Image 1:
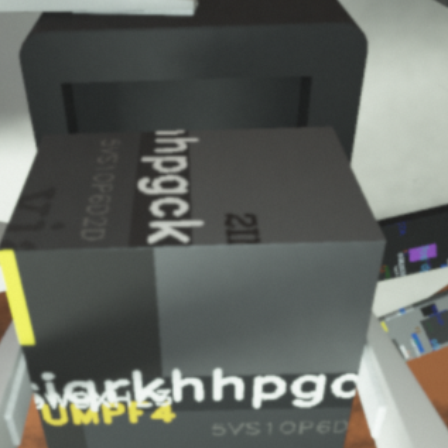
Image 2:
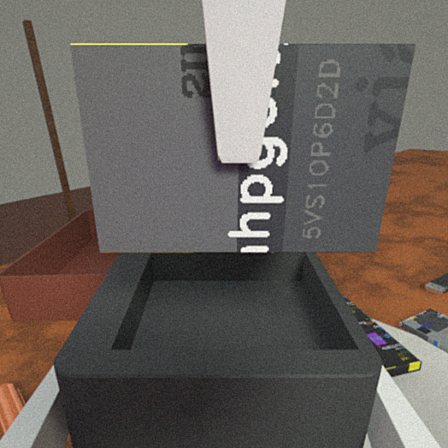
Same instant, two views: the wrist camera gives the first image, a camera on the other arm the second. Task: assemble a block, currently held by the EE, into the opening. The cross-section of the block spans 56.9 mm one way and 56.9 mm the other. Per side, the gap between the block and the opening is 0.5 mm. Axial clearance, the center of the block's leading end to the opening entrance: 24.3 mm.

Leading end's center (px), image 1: (190, 244)
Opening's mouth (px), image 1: (188, 186)
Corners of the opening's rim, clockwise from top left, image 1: (60, 83), (312, 76), (293, 270), (89, 275)
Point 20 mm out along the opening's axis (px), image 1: (190, 232)
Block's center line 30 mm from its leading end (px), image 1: (193, 345)
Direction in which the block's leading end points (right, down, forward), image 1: [-0.01, -0.57, 0.82]
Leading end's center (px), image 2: (232, 211)
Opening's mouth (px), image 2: (230, 288)
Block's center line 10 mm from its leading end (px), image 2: (233, 175)
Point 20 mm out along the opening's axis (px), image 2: (231, 226)
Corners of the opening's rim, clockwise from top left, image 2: (151, 251), (304, 251), (359, 349), (110, 349)
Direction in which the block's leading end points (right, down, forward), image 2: [0.00, 0.91, 0.41]
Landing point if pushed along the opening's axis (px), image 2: (231, 288)
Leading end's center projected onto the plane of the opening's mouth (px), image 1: (188, 187)

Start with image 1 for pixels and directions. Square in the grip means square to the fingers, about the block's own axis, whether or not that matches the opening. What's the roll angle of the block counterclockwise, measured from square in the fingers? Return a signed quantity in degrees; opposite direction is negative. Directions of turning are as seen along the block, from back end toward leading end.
0

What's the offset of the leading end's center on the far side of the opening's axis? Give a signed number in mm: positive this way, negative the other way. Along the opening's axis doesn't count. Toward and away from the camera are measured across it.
0.2
